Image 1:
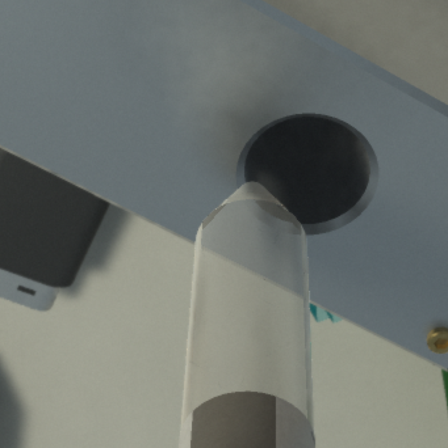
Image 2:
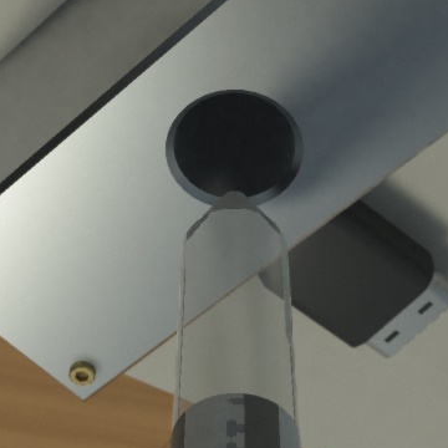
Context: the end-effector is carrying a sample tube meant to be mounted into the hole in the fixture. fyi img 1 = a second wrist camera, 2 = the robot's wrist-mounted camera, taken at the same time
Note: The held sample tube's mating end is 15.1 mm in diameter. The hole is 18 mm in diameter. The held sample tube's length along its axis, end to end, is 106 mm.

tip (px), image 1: (252, 192)
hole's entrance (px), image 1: (307, 175)
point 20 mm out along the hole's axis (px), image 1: (310, 255)
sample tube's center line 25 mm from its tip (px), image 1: (250, 296)
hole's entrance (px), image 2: (234, 151)
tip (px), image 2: (234, 201)
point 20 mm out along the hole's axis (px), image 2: (234, 226)
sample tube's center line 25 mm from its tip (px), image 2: (234, 301)
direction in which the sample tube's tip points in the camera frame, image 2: [0.00, -0.57, 0.82]
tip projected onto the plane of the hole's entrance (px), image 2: (234, 197)
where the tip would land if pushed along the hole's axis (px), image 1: (252, 189)

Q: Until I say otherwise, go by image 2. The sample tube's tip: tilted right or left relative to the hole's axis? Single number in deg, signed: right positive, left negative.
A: 0

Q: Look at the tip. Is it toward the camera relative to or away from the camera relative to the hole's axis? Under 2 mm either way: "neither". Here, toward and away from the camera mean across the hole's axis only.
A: away

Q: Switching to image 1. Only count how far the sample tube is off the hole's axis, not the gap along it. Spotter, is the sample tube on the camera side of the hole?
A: No
